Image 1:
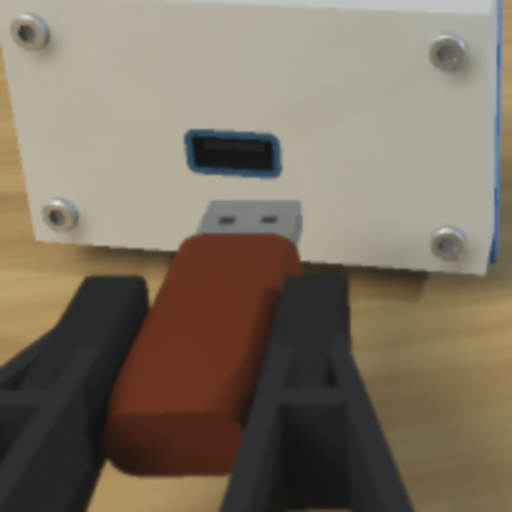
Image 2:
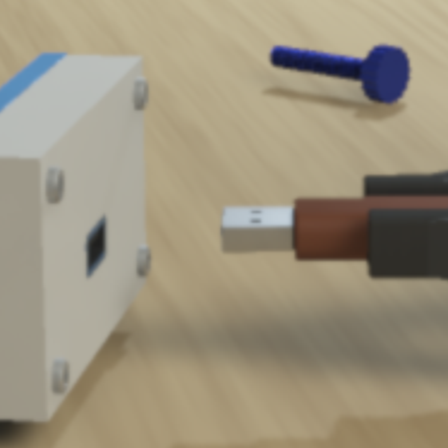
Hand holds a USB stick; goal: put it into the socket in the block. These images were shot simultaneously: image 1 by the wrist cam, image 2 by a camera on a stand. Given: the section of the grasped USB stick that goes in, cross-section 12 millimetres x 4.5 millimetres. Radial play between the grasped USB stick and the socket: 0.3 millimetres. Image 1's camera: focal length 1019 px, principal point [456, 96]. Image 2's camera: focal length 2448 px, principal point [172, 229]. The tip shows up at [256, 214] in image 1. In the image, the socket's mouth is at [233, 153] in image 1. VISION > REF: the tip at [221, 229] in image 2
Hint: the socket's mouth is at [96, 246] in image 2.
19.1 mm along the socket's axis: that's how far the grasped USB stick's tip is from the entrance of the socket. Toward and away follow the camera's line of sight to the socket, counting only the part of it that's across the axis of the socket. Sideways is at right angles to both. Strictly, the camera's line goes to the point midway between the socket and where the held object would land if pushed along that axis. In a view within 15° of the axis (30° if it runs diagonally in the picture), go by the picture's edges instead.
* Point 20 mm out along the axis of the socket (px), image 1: [182, 217]
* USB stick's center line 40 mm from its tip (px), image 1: [186, 414]
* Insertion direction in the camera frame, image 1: [0.14, -0.37, 0.92]
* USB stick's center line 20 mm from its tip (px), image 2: [342, 228]
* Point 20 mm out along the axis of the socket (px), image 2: [216, 251]
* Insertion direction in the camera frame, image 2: [-0.98, -0.04, 0.19]
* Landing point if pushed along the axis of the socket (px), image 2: [109, 225]
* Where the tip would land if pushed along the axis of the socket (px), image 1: [297, 152]

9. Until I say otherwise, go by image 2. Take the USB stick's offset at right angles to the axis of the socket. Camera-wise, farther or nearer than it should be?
Farther

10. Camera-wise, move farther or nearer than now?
Nearer

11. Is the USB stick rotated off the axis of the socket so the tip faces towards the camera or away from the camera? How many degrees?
Towards, 8°

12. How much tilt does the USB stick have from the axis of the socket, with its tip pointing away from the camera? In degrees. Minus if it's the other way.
-8

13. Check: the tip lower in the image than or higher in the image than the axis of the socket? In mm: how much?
Higher, 4 mm

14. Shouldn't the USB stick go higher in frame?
No

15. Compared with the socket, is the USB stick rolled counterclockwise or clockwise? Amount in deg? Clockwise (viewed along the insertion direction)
0°

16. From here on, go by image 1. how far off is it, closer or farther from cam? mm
closer, 7 mm

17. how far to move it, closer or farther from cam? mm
farther, 7 mm
